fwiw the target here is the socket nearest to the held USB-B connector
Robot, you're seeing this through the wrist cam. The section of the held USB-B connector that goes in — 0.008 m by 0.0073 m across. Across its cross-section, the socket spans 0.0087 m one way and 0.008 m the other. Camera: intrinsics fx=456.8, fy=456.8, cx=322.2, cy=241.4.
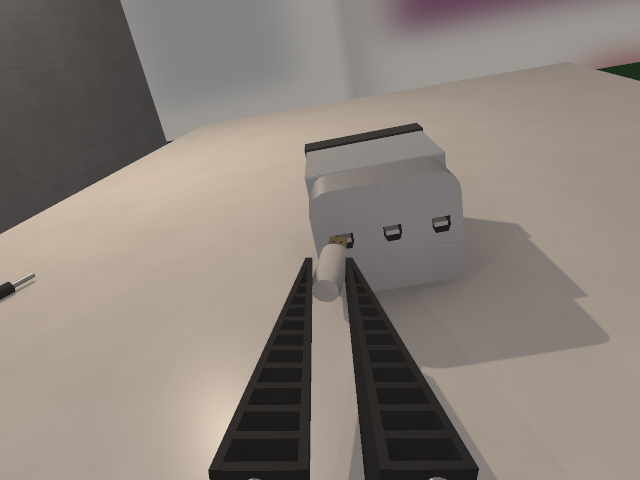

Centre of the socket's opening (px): (345, 241)
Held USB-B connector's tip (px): (338, 243)
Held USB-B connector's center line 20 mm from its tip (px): (332, 263)
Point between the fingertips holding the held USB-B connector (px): (328, 268)
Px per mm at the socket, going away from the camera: 1.9
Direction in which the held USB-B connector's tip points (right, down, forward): [0.16, -0.45, 0.88]
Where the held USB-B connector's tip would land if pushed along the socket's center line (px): (338, 242)
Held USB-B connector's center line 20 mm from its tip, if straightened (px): (340, 262)
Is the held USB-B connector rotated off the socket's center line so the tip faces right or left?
Right
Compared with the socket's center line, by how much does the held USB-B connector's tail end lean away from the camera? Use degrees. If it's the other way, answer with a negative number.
1
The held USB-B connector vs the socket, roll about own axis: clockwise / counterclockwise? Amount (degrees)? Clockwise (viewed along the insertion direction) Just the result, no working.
11° clockwise
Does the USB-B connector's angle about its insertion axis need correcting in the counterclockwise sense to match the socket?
Yes.
